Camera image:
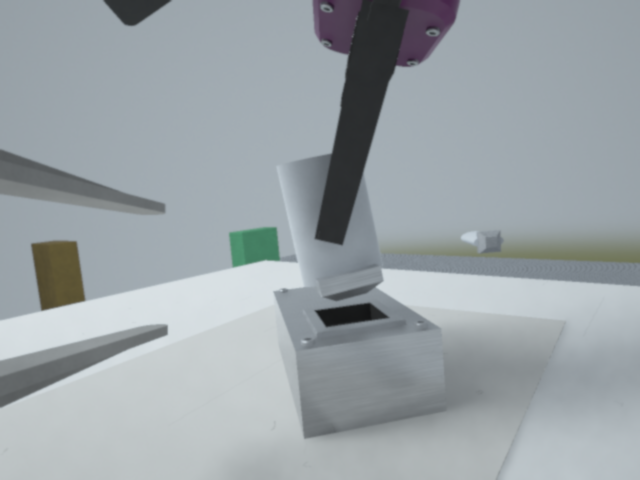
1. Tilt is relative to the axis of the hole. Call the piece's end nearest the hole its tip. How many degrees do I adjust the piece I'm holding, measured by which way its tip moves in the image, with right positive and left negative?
-7°
